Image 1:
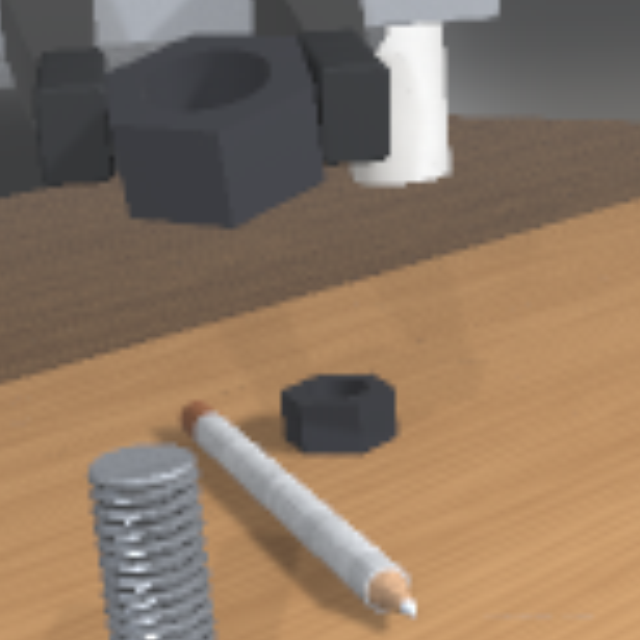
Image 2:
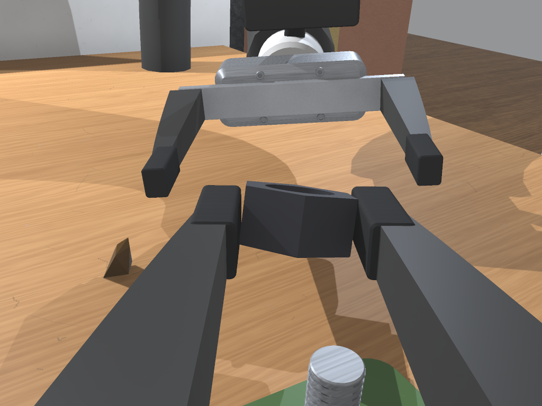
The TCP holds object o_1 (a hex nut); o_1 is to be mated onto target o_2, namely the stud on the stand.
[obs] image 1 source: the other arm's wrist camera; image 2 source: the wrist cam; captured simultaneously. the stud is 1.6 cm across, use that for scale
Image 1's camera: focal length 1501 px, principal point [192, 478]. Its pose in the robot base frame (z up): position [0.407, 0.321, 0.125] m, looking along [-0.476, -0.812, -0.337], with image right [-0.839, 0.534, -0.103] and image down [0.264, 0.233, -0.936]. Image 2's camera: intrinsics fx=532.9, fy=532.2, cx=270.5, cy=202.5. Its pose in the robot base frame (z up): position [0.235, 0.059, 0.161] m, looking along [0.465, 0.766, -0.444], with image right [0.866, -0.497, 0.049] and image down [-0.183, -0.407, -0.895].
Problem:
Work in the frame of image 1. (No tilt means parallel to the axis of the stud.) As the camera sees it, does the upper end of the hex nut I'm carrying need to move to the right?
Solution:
Yes

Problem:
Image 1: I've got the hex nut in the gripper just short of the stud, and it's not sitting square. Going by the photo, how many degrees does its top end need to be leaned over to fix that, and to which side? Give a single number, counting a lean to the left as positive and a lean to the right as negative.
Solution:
-4.2°

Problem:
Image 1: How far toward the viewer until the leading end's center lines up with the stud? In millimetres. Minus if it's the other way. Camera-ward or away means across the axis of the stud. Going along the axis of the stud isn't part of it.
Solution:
1.6

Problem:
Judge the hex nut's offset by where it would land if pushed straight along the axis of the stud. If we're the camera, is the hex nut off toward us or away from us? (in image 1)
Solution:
away from us

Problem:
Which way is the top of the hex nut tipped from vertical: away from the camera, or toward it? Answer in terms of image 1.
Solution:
toward

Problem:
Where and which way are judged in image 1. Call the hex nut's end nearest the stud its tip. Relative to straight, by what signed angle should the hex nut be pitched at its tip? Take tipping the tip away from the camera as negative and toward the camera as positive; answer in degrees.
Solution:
+20.0°

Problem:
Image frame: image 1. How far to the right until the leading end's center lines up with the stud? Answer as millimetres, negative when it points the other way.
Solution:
-15.1

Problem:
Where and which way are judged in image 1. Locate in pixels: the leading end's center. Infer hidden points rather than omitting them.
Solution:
[221, 174]

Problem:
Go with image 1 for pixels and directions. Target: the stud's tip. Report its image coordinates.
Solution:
[141, 461]

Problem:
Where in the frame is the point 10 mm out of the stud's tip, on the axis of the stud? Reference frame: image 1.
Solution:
[132, 393]

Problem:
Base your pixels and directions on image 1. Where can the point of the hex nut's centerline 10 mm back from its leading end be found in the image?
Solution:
[210, 105]

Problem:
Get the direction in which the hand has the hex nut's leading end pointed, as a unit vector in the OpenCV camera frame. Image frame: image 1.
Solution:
[0.16, 0.75, 0.64]

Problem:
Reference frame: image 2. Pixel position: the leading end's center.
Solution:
[292, 245]

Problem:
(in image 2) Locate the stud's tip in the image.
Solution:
[337, 363]

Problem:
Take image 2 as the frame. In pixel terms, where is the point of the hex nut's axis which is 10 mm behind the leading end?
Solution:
[297, 204]

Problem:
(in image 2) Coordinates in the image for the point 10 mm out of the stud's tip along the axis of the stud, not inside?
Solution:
[341, 335]

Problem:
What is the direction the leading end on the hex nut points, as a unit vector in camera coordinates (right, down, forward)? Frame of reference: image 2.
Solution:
[-0.12, 0.99, 0.11]

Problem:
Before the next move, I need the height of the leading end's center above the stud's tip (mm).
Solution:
38.3 mm

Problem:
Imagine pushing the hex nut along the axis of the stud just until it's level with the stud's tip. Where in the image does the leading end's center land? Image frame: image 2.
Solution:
[283, 365]

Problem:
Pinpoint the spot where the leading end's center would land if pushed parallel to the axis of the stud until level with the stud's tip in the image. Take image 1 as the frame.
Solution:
[247, 445]
